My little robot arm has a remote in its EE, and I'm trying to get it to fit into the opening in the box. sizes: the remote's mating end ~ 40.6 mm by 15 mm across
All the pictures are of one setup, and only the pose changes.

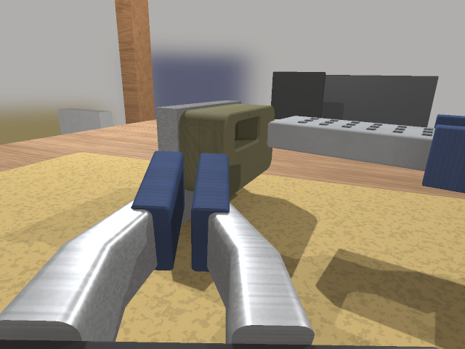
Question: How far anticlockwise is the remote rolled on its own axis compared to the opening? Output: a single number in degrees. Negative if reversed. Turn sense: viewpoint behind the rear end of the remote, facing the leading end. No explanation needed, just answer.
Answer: 0
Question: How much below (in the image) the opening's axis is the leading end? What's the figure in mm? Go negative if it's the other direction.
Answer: -4

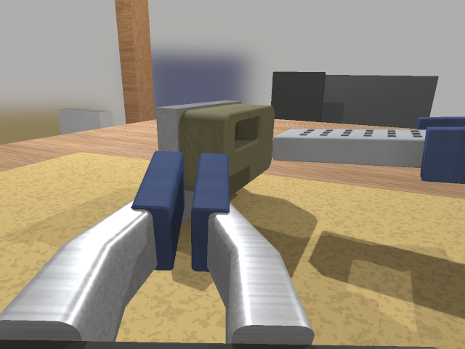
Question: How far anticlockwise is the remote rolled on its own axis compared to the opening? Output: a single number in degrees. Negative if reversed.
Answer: 0
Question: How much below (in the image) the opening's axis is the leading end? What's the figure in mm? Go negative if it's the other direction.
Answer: 5

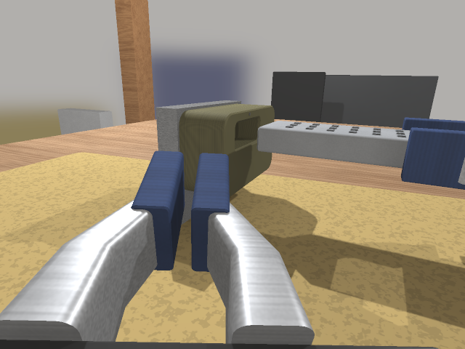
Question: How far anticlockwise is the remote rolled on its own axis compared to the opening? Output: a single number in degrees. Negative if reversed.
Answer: 0
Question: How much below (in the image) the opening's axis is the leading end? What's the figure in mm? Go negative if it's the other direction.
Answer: 0

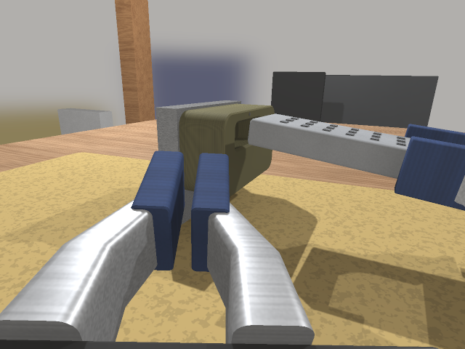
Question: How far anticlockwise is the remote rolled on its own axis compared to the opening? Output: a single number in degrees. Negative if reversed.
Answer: 0
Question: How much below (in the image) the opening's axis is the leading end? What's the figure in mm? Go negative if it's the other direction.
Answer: -4
